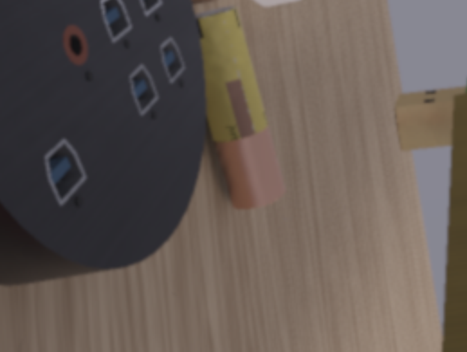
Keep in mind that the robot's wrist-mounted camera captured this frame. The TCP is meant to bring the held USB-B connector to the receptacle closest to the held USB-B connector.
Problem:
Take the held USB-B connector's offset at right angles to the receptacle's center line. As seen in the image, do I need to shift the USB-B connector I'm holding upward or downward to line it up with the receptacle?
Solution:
upward
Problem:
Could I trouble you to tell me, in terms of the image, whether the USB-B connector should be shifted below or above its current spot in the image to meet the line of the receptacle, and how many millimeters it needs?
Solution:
Above, 2 mm
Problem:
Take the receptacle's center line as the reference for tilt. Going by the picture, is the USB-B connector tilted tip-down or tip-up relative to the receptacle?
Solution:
tip-up
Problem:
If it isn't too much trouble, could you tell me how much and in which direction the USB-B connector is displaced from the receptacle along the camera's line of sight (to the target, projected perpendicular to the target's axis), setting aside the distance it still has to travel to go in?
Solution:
3 mm toward the camera
